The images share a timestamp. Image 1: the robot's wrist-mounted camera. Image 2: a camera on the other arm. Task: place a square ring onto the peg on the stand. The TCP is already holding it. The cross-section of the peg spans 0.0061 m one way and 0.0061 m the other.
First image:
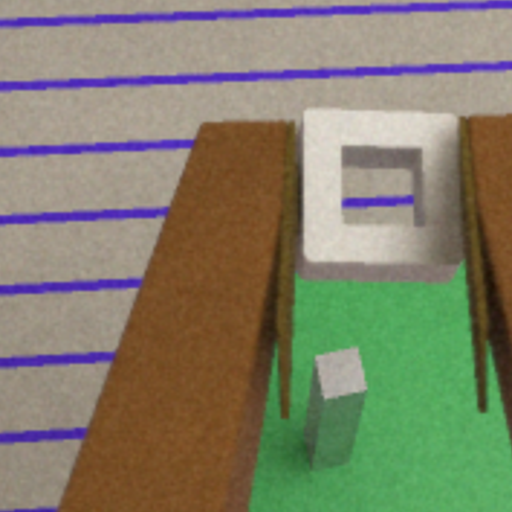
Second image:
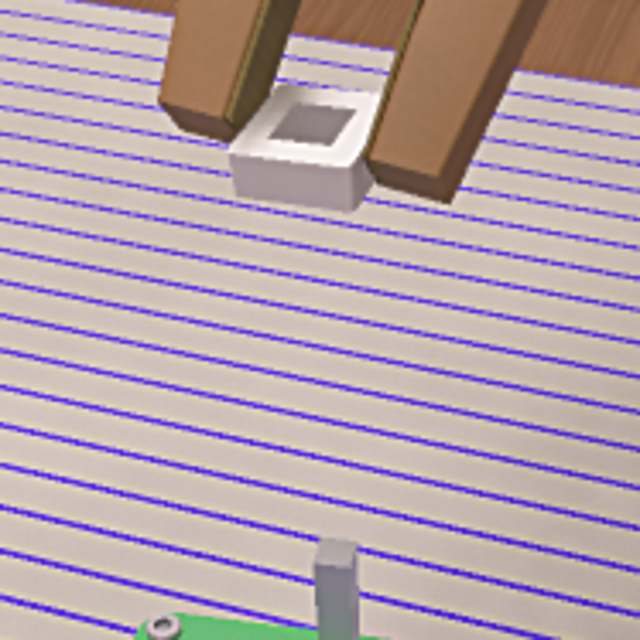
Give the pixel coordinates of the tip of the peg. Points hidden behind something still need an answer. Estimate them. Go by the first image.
(341, 372)
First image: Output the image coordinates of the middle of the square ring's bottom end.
(373, 206)
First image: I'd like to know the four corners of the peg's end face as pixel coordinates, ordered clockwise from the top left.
(314, 356), (357, 346), (367, 390), (324, 399)
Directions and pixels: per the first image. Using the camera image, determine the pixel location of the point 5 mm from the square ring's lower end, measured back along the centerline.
(380, 190)
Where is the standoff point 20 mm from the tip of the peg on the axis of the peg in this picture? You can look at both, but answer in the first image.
(348, 331)
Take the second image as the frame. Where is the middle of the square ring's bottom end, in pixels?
(319, 170)
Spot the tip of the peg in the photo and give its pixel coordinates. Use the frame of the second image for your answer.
(335, 552)
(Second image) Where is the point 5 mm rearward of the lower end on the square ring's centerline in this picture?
(314, 134)
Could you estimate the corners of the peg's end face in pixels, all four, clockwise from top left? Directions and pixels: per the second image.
(320, 537), (357, 541), (350, 567), (313, 563)
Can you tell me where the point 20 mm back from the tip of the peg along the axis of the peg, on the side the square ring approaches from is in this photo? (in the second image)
(331, 459)
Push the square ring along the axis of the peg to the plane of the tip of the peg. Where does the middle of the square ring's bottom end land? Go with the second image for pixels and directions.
(336, 550)
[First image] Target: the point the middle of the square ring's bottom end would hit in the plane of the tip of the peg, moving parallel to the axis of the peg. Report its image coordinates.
(340, 375)
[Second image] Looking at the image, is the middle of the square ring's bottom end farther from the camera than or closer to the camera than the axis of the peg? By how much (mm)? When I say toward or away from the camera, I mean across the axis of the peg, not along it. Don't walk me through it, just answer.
farther, 0.3 mm
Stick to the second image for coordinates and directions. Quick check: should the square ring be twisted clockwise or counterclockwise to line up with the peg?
counterclockwise
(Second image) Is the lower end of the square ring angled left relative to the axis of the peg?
no
